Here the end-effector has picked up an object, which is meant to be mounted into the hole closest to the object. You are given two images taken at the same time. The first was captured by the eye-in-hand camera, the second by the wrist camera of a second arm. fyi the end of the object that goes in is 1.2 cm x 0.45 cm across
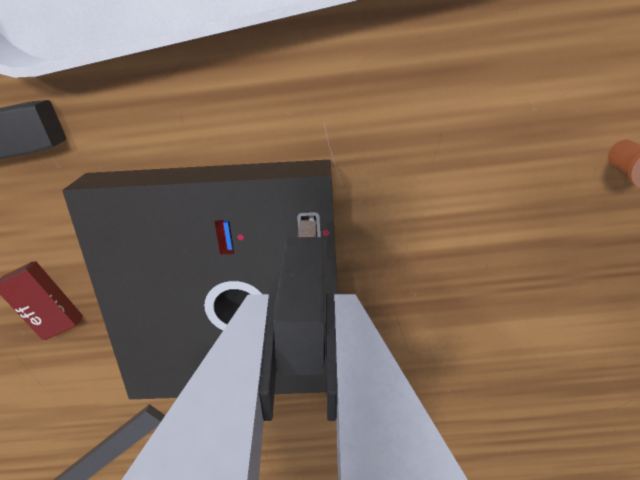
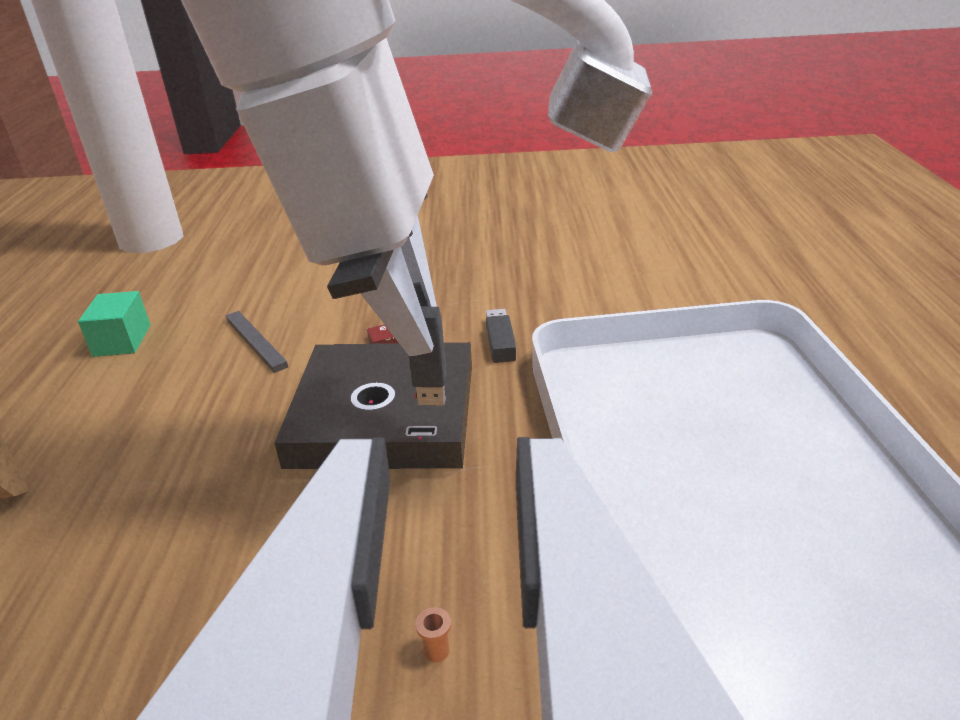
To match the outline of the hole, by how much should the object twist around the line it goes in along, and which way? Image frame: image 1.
Anticlockwise, 3°.
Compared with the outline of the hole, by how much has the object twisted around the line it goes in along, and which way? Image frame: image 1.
Clockwise, 3°.
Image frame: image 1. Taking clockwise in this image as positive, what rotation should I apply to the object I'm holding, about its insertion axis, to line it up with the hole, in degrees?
-3°
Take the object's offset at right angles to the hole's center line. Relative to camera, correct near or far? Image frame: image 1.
Far
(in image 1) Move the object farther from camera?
Yes
